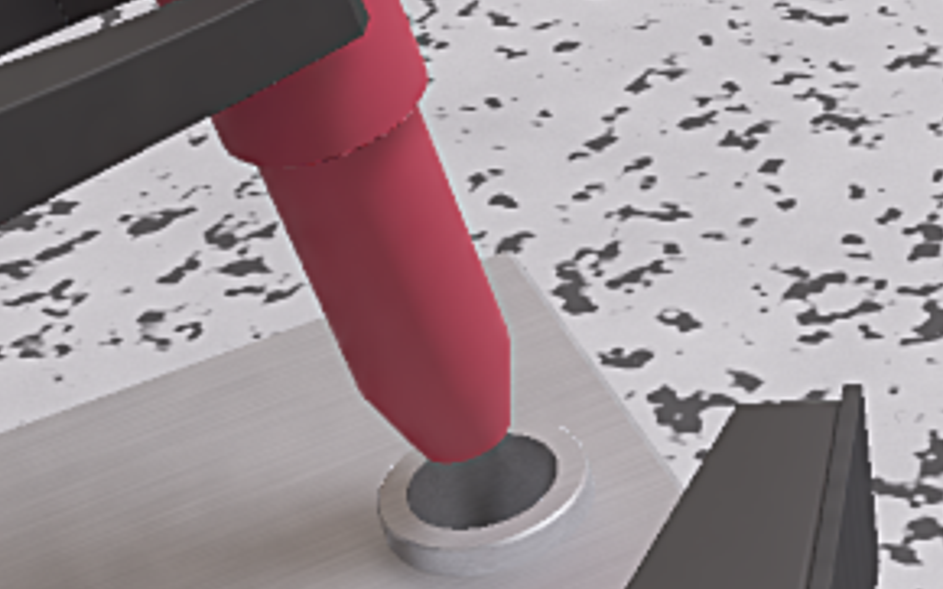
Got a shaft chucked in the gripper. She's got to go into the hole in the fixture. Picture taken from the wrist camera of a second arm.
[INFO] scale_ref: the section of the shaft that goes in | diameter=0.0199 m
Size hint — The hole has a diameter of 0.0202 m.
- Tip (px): (464,431)
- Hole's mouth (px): (482,480)
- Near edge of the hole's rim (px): (495,524)
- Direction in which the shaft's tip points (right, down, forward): [0.20, 0.74, 0.64]
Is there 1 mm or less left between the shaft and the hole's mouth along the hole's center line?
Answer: No
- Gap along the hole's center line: 9.0 mm
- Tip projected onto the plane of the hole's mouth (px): (480,485)
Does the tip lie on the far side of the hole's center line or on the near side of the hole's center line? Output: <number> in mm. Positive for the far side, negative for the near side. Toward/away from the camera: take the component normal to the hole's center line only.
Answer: -1.0
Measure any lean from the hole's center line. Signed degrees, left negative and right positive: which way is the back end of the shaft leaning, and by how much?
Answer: -5.2°
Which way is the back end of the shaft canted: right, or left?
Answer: It's canted left.
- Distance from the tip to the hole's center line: 1.1 mm
